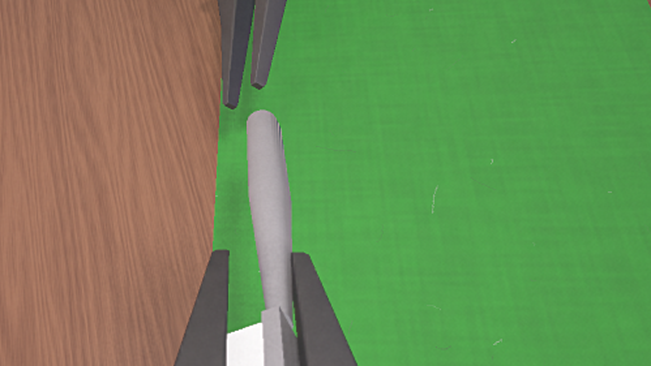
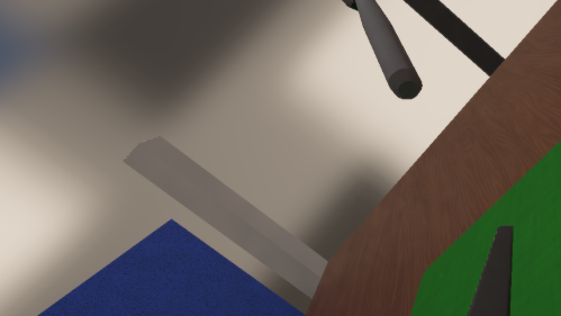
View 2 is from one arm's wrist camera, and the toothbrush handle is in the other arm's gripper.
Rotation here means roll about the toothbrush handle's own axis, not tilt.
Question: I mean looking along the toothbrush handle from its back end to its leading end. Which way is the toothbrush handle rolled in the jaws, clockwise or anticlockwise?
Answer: Anticlockwise
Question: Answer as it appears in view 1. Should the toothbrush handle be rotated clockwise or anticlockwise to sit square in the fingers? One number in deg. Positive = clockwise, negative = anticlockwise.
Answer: 26
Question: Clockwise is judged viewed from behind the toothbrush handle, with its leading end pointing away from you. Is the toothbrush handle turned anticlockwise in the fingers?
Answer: Yes
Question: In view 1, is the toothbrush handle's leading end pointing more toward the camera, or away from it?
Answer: Away
